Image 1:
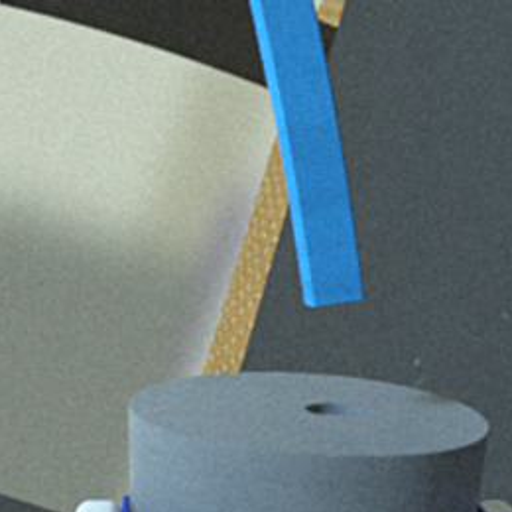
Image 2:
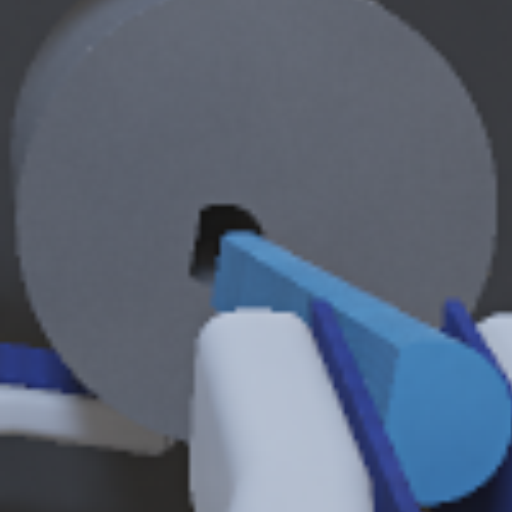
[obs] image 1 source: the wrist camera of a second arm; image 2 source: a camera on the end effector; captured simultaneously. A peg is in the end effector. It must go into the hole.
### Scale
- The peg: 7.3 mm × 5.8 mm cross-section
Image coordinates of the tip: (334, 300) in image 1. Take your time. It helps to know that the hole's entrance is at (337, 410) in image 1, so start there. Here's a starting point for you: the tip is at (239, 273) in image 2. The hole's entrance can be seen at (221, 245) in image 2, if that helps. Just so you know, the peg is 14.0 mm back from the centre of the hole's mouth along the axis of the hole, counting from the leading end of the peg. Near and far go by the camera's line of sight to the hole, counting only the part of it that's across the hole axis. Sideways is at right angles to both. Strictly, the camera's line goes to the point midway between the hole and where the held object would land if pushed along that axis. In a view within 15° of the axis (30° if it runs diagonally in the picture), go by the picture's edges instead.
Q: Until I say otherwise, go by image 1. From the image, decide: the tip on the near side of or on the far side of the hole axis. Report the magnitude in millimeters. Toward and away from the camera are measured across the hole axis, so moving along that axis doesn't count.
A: near side, 1 mm
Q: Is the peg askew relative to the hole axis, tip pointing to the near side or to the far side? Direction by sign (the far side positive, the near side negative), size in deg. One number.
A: 6.7
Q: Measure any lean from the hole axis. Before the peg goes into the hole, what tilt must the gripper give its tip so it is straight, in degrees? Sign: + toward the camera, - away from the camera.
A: +6.7°
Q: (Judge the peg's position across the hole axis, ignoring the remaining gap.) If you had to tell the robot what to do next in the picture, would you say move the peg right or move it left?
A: I'd say move it right.
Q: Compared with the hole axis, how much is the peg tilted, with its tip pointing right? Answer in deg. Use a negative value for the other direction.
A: 9.7
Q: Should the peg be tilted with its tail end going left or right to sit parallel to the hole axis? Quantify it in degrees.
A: right, 9.7 deg
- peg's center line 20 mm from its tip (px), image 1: (309, 137)
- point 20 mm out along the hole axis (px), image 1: (345, 251)
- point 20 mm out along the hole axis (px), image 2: (251, 307)
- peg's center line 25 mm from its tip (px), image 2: (273, 299)
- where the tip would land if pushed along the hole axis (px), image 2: (219, 233)
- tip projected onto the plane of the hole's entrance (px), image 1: (328, 410)
